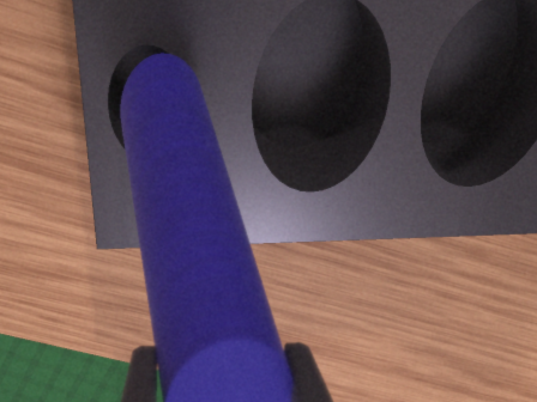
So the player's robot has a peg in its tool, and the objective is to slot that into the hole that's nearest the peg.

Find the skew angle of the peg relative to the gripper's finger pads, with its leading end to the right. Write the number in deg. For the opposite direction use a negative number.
-7
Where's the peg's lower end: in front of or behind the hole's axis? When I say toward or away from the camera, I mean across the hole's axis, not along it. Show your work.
Leading end at [162, 113], hole at [148, 106]
Gap along the axis ≈ 10.8 mm
Pushed straight in, it lands at [161, 98]
Its miss has a component of 7.2 px toward the viewer
Scale that way ≈ 3.58 px/mm
Offset = 7.2 / 3.58 = 2.0 mm
Final answer: In front
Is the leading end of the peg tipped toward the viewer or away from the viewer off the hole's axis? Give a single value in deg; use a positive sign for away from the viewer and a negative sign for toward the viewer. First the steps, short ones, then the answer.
If it were straight, the peg would be seen about 21° from end-on
It's seen about 30° from end-on
Its back end leans 30 - 21 = 9° away from the viewer, so its leading end points toward the viewer
Final answer: -9
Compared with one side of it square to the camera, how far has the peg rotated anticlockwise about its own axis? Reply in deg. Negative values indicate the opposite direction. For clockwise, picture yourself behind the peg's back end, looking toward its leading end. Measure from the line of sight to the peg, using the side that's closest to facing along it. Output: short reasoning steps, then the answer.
Across its leading end, its midline runs from [120, 116] to [203, 110]
Square to the camera, that would run from [122, 123] to [203, 103]
So it's rolled about 11° clockwise
Final answer: -11
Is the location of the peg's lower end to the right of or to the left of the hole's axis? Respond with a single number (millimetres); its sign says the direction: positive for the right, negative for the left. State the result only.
3.6
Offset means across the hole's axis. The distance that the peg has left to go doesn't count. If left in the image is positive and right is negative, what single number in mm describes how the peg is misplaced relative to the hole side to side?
-3.6 mm
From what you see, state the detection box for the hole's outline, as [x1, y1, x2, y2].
[107, 45, 189, 161]
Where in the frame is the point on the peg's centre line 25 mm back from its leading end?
[174, 166]
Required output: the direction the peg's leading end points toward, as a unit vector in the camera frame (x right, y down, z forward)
[-0.13, -0.71, 0.69]
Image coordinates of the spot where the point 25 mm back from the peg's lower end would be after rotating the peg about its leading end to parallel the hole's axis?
[164, 153]
